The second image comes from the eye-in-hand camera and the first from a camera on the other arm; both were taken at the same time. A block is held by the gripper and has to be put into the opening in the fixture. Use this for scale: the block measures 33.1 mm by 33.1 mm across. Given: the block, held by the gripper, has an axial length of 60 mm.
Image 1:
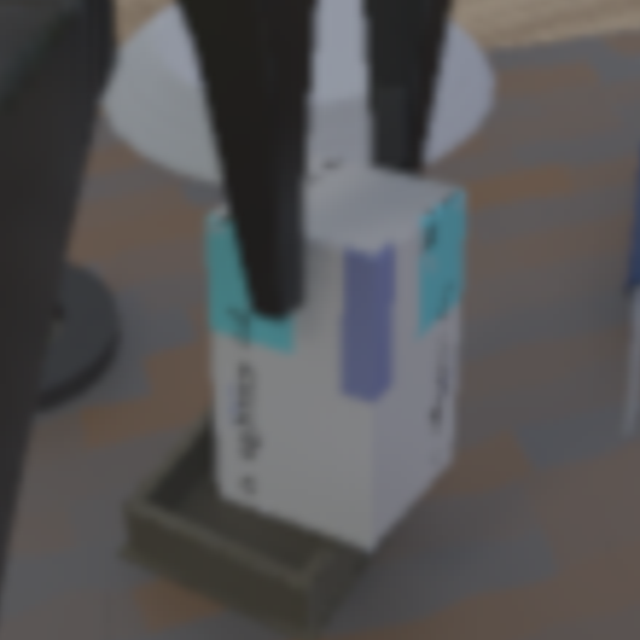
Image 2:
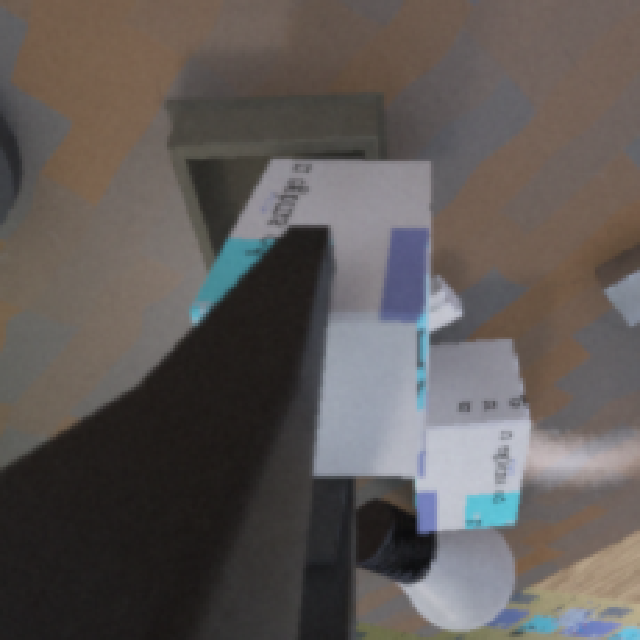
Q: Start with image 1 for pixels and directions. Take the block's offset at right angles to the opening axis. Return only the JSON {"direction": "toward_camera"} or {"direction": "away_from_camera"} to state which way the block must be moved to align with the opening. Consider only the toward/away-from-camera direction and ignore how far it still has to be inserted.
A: {"direction": "away_from_camera"}
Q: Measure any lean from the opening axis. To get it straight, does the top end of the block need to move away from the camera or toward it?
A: Toward
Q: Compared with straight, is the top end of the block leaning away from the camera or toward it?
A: Away
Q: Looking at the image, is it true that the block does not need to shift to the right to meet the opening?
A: Yes
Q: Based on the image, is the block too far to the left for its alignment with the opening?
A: No
